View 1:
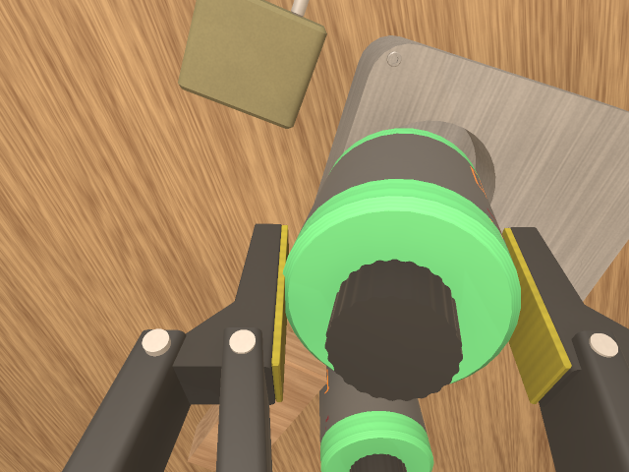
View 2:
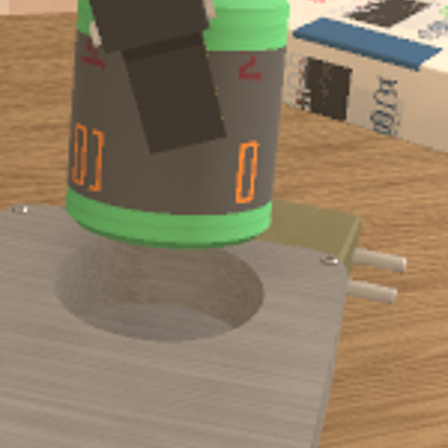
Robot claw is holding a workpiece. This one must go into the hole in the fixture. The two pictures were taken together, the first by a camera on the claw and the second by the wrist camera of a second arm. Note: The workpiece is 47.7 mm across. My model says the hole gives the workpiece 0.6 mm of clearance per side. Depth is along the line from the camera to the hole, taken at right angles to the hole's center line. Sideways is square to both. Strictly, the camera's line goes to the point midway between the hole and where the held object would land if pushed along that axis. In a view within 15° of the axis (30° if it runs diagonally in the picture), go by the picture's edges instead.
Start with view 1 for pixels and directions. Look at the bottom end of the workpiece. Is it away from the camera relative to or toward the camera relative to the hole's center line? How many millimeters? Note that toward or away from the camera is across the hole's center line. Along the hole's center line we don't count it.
toward, 6 mm
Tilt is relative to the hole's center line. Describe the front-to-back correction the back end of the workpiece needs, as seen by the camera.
Leaning away from the camera
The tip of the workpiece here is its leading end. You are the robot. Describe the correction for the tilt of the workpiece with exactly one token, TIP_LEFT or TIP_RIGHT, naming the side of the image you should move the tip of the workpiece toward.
TIP_LEFT
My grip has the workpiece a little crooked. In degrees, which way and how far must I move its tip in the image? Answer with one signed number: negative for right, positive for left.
9°
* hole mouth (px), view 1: [421, 193]
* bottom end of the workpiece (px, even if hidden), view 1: [400, 203]
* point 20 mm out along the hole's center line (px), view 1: [436, 220]
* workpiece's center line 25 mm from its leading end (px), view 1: [397, 240]
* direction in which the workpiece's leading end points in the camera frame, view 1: [0.20, -0.46, 0.87]
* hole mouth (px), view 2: [158, 284]
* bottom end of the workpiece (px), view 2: [167, 221]
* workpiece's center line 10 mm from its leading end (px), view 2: [170, 180]
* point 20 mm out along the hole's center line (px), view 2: [164, 207]
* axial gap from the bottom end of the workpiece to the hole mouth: 12 mm
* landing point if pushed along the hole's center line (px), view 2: [164, 264]
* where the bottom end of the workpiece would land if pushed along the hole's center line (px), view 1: [393, 188]
